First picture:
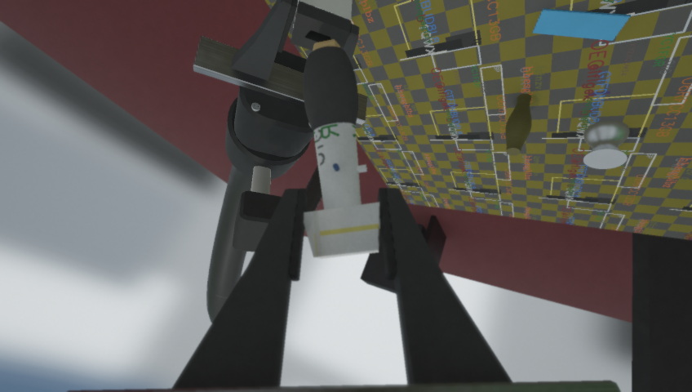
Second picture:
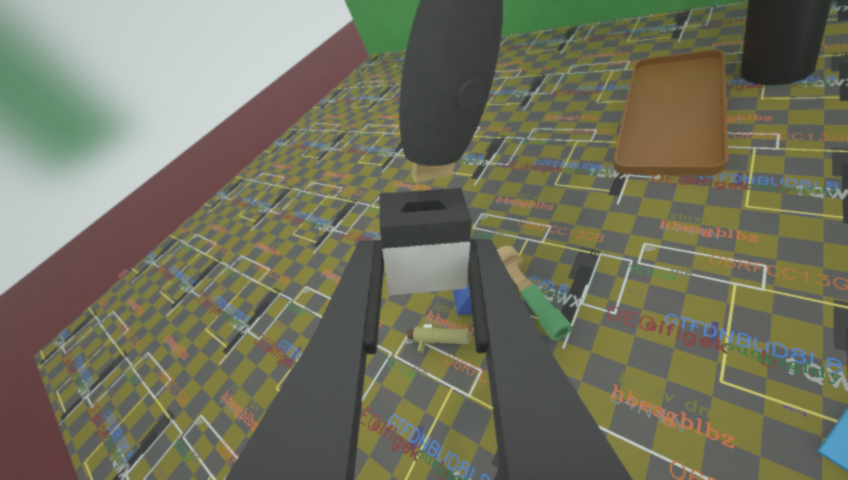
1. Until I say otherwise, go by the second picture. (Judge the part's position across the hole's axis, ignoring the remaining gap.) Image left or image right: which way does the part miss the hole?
Image right

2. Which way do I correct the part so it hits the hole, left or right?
left

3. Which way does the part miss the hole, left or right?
right

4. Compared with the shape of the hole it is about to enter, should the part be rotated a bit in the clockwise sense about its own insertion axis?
Yes

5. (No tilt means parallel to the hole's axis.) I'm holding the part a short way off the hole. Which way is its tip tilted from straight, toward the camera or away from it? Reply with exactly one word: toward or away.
away

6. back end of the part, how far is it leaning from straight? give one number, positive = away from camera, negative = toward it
-2°

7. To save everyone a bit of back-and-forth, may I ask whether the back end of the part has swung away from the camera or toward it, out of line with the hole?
Toward

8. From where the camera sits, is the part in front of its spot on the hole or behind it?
behind

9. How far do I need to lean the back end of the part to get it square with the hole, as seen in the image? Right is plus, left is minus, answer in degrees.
-11°
